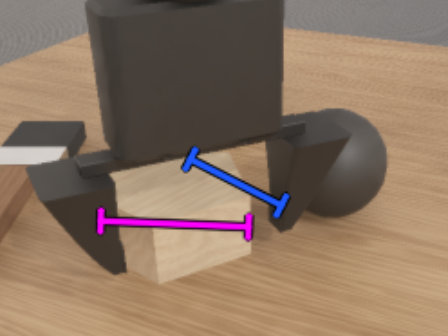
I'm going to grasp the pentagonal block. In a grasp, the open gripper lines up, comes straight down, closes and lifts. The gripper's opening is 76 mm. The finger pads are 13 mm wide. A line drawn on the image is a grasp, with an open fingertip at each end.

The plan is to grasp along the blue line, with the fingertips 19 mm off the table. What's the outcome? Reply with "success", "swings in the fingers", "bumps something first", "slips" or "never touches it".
slips
